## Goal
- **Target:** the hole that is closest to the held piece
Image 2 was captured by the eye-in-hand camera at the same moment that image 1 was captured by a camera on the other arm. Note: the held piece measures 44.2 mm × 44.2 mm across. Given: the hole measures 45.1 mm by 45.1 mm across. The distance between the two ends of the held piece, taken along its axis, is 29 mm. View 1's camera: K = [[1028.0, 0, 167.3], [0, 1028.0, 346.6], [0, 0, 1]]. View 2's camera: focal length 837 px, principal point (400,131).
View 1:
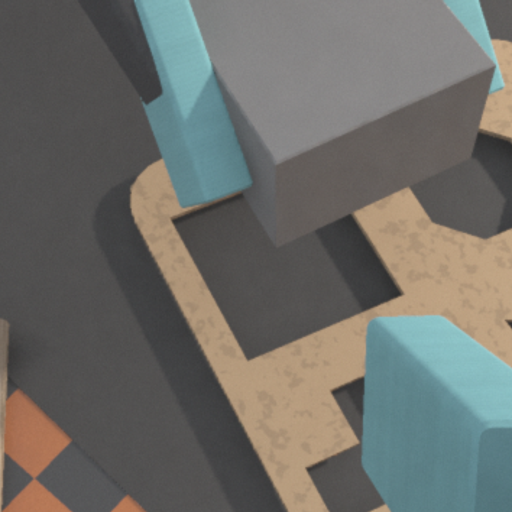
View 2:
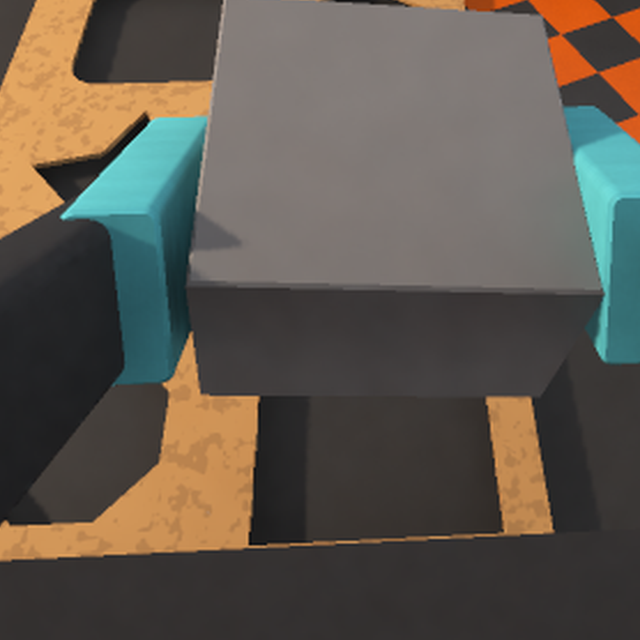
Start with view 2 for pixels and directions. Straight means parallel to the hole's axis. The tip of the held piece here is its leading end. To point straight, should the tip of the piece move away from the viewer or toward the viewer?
toward

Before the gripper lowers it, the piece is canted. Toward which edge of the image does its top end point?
Right

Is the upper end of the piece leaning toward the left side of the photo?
No

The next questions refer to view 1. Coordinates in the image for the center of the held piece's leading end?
(320,125)

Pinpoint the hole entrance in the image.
(285,255)

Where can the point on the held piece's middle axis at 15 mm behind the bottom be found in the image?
(323,78)

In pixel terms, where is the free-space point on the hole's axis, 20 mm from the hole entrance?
(297,214)

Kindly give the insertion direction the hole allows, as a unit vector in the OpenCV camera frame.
[-0.03, 0.42, 0.91]

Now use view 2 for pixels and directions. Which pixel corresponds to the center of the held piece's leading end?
(370,251)

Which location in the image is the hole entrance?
(373,416)

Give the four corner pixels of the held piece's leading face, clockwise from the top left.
(230,128), (499,140), (539,398), (200,396)

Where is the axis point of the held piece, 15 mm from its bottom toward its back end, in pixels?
(381,191)

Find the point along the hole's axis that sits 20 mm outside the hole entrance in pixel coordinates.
(372,365)

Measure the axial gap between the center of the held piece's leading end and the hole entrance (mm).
54.6 mm

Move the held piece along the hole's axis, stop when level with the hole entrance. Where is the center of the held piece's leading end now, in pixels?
(374,417)

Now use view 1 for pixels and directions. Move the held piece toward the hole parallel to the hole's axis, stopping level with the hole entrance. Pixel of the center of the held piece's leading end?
(285,255)
